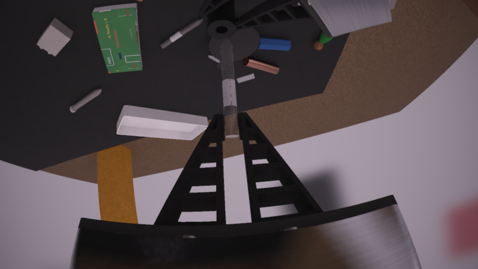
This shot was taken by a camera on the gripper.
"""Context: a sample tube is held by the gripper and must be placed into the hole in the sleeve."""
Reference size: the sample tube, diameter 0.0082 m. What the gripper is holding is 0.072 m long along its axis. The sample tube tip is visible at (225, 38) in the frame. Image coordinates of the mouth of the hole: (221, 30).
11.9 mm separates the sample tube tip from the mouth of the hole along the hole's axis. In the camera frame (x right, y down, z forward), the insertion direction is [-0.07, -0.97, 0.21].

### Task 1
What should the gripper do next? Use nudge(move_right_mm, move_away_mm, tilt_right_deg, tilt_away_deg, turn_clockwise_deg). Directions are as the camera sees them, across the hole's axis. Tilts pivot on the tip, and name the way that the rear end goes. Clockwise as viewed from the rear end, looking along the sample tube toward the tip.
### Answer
nudge(-2.8, 3.6, 0, 0, 0)
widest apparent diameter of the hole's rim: 11 px
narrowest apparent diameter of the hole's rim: 7 px
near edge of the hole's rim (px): (221, 26)
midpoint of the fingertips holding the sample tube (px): (230, 116)
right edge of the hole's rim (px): (227, 30)
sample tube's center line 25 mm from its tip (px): (227, 67)
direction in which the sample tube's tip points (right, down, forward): [-0.07, -0.97, 0.21]
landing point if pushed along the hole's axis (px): (225, 27)
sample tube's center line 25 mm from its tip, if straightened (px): (227, 67)
